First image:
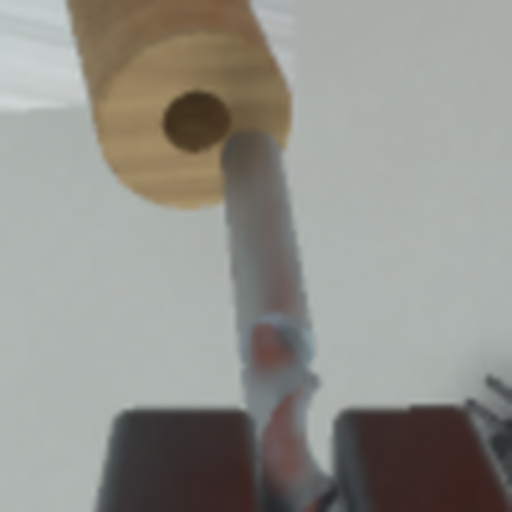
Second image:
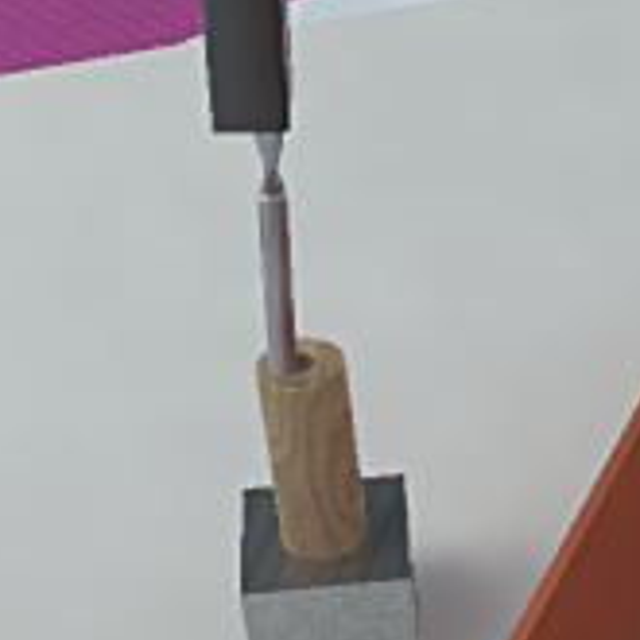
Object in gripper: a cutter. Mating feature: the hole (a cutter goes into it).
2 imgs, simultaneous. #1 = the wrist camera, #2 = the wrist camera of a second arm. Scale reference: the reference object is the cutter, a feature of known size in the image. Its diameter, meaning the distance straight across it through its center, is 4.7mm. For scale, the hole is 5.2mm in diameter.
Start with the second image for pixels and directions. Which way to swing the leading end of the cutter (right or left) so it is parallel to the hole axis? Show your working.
Leading end at x=283, y=371
30 mm back along its center line: x=272, y=200
If it were straight, that would be at x=259, y=212
The difference has a component of 14.9 px right
At about 6.49 px/mm, that's 14.9 / 6.49 = 2.3 mm
Its back end leans asin(2.3 / 30) = 4° that way, so its leading end points left
Answer: Right
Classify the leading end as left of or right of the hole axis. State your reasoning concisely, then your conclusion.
Leading end at x=283, y=371, hole at x=299, y=362
Gap along the axis ≈ 1.4 mm
Pushed straight in, it lands at x=284, y=378
Its miss has a component of 17.3 px left
Scale that way ≈ 6.11 px/mm
Offset = 17.3 / 6.11 = 2.8 mm
Answer: Left
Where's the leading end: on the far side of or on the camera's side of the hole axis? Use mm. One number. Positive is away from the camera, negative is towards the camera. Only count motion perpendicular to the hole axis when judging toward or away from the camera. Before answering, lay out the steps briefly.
The second image: leading end at x=283, y=371, hole at x=299, y=362
The first image: leading end at x=251, y=156, hole at x=195, y=121
Let g be the gap along the axis, d the offset away from the second image's camera, and s the offset to the right in the second image
s ≈ -2.8 mm
In the second image it looks -1.0 mm out along the axis: 0.82 g + 0.57 d = -1.0
In the first image it looks 3.1 mm across the axis (right is positive): -0.98 d + 0.21 s = 3.1
Solving: g = 1.4 mm, d = -3.8 mm
Answer: -3.8
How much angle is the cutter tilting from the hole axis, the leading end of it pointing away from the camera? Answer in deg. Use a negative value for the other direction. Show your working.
If it were straight, the cutter would be seen about 55° from end-on
It's seen about 62° from end-on
Its back end leans 62 - 55 = 7° away from the camera, so its leading end points towards the camera
Answer: -7
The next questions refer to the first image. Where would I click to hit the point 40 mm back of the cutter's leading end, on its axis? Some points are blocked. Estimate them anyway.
x=286, y=422
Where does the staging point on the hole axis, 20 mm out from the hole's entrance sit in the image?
x=239, y=247
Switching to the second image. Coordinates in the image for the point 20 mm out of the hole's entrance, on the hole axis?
x=284, y=259
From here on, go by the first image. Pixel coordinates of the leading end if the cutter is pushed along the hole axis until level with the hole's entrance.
x=248, y=148
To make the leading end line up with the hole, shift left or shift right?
Left
